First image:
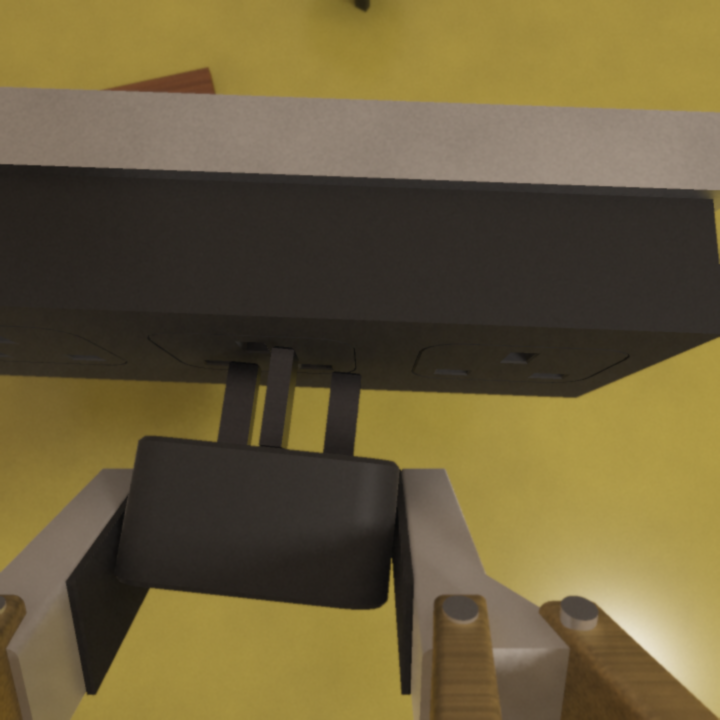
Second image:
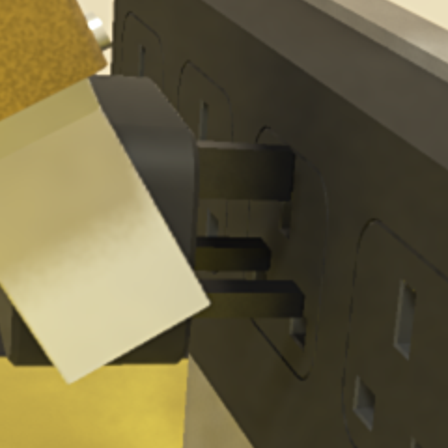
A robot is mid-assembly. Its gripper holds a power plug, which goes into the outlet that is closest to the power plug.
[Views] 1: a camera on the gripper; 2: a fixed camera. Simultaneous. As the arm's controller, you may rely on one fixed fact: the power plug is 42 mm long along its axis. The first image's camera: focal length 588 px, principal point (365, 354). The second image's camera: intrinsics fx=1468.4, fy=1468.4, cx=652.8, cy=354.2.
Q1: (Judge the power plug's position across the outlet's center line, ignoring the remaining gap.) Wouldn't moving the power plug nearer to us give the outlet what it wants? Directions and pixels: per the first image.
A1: No
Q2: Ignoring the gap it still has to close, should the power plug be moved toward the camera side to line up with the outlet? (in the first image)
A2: No
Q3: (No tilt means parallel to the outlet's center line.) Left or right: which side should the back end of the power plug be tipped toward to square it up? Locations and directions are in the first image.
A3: Right
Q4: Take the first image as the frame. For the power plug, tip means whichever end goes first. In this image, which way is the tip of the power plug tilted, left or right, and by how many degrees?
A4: Right, 3 degrees
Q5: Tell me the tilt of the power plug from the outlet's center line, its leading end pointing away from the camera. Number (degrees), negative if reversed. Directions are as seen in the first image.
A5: -1
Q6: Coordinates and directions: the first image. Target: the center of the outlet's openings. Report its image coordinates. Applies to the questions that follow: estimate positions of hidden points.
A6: (260, 355)
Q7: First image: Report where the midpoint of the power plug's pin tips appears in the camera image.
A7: (291, 359)
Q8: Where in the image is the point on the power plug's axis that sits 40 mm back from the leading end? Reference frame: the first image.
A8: (263, 569)
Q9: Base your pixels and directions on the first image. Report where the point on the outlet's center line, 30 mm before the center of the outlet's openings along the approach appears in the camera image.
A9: (248, 500)
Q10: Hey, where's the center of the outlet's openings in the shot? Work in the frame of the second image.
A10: (282, 250)
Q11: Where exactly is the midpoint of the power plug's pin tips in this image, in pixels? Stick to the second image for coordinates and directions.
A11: (287, 219)
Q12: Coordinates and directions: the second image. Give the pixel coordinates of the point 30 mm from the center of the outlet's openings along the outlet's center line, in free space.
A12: (92, 249)
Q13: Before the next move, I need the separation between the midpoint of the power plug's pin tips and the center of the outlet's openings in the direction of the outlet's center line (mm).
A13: 2 mm
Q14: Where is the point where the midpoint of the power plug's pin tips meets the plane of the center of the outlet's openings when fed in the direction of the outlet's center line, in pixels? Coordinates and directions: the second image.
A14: (300, 219)
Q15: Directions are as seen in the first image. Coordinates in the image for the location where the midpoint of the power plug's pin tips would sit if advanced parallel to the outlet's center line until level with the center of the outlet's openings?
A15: (291, 349)
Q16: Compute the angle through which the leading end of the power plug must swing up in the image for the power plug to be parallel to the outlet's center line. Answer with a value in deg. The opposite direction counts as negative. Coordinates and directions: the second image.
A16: +1
